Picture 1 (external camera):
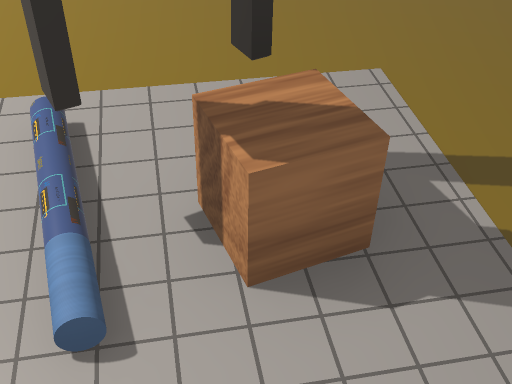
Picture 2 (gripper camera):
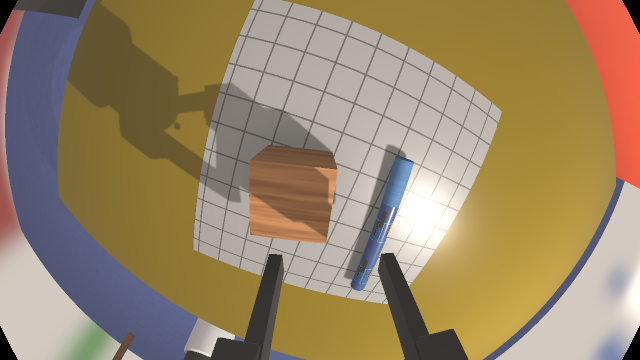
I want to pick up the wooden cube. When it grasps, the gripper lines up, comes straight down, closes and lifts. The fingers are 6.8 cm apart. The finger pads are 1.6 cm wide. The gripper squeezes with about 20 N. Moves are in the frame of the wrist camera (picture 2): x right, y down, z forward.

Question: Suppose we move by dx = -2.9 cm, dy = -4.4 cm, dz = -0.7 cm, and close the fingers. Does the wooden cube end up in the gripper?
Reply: Yes.
